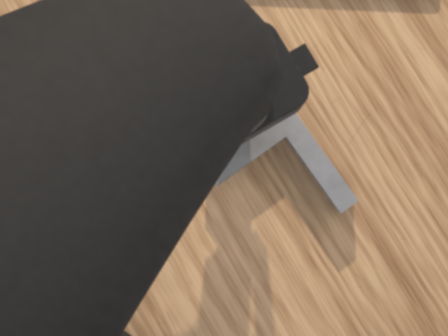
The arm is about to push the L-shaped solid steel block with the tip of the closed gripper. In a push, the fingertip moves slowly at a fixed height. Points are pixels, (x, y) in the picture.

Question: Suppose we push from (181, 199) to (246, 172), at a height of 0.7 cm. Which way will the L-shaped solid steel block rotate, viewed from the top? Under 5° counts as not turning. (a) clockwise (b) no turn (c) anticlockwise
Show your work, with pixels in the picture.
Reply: In the picture, it goes mostly right.
The center of mass is at (284, 156).
The push's line passes through the center of mass.
Pushing right, through the center of mass, slides it with almost no turn.
Answer: b
